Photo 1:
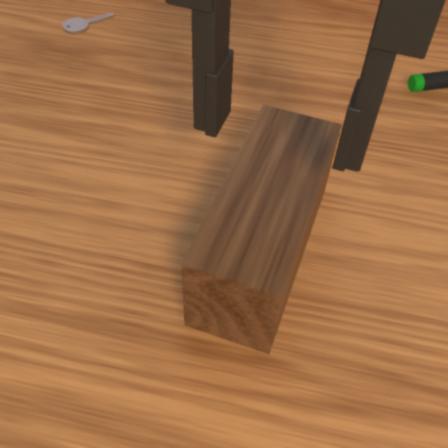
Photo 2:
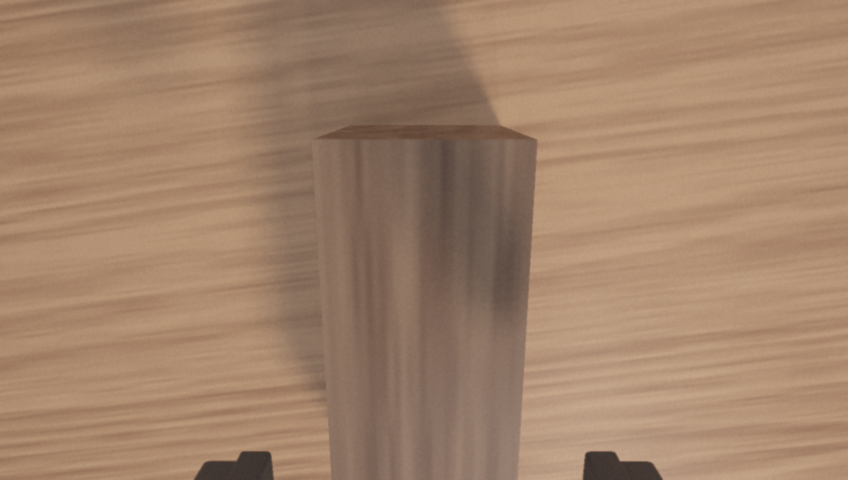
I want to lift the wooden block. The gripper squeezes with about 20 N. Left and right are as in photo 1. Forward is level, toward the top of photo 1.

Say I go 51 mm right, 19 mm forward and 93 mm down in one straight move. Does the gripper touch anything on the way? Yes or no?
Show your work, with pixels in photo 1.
Path of the gripper's tip: (279, 138) to (335, 222)
Height above the table: 103 mm to 10 mm
After 44 mm, a finger hits the wooden block at (249, 177).
Answer: Yes
